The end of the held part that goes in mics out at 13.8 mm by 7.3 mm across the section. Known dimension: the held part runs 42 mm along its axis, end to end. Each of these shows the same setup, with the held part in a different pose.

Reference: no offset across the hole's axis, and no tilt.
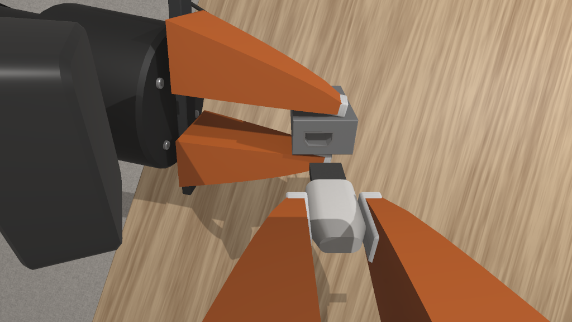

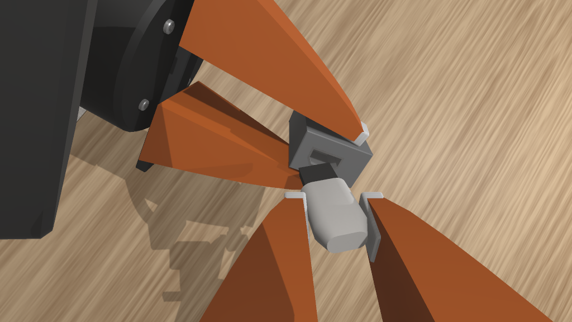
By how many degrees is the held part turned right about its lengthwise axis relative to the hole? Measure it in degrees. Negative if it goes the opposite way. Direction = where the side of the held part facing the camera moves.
-27.7
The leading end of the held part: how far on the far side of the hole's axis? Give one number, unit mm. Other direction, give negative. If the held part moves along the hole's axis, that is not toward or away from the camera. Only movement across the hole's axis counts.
1
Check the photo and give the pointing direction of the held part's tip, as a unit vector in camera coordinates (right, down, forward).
[-0.17, -0.51, 0.85]
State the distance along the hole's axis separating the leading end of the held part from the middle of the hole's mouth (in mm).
6 mm
